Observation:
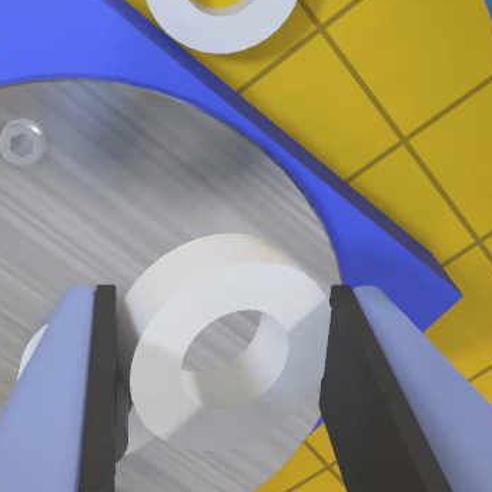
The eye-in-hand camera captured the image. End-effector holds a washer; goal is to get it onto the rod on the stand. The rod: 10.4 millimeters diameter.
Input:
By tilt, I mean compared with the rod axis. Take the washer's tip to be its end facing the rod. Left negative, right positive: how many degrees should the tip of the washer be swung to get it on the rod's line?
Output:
18°
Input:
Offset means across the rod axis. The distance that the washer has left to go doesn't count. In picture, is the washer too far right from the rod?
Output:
Yes
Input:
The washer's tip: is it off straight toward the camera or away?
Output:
Toward, by 2°.
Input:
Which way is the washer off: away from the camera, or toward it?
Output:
toward
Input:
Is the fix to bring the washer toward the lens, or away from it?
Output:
Away from the lens, 25.4 mm.
